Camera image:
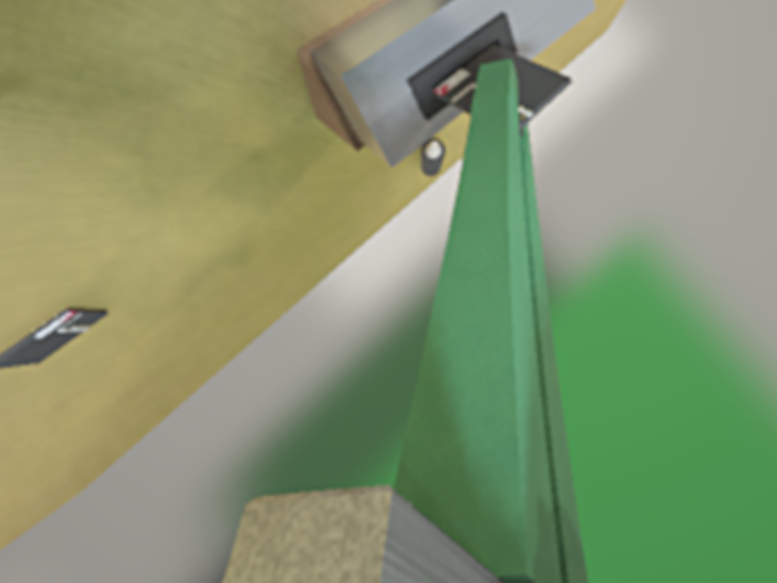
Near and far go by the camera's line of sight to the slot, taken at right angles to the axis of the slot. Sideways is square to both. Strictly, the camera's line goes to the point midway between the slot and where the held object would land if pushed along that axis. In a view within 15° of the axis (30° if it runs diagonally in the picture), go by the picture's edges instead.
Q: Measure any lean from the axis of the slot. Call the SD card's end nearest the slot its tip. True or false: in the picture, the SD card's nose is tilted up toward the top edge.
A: False

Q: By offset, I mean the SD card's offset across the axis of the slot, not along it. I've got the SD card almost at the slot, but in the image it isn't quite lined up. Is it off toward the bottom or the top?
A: bottom

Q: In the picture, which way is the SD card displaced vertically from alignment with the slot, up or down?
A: Down
